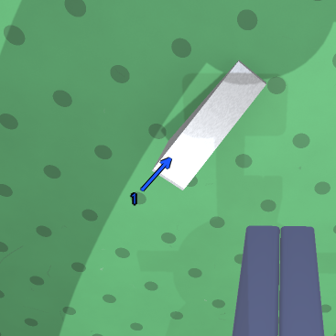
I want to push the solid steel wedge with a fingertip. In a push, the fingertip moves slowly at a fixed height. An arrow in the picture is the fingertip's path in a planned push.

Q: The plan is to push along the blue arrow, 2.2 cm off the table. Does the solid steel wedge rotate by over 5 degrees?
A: No
